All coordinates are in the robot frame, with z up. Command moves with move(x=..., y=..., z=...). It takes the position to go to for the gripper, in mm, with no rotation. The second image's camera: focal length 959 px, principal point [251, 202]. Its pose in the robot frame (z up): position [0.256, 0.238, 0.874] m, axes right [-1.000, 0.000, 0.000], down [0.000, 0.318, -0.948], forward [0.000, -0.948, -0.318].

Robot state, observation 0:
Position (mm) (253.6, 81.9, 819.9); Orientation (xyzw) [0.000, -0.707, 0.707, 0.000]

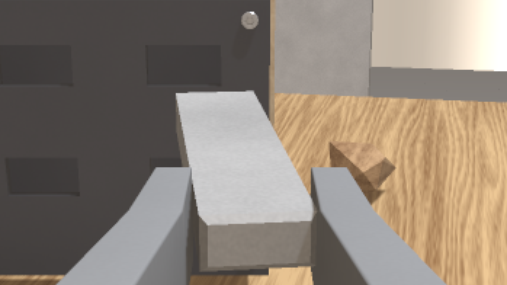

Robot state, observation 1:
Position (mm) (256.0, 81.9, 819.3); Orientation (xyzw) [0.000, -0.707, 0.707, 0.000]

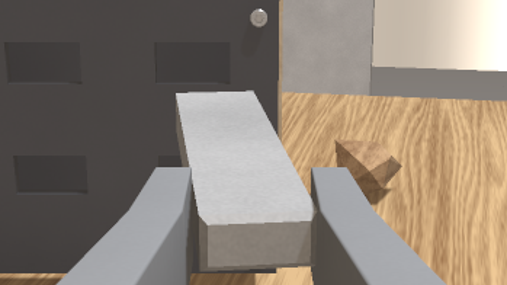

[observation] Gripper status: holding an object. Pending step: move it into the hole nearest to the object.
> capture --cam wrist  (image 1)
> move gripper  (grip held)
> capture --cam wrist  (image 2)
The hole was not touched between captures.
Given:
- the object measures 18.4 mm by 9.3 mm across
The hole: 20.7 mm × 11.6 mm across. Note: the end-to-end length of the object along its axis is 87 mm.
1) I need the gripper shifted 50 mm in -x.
move(x=206.0, y=81.9, z=819.3)
